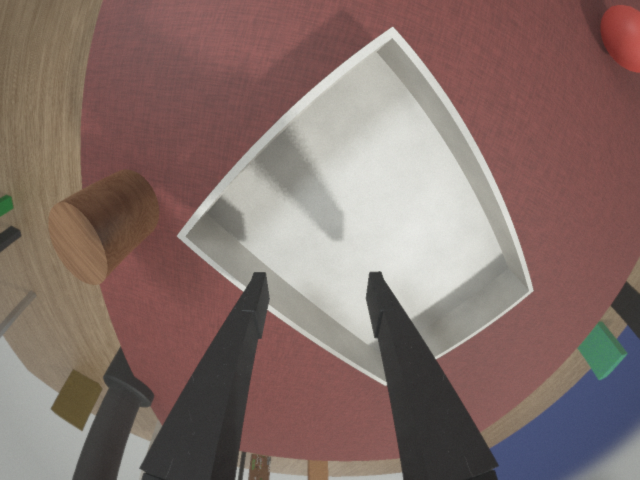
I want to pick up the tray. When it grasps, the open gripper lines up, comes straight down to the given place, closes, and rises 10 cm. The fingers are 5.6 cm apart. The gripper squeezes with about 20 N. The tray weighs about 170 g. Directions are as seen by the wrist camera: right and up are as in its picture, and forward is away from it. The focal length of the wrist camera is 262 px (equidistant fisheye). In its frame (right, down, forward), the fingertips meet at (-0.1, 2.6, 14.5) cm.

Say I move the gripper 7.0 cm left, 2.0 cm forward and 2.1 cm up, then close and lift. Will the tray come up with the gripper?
Yes
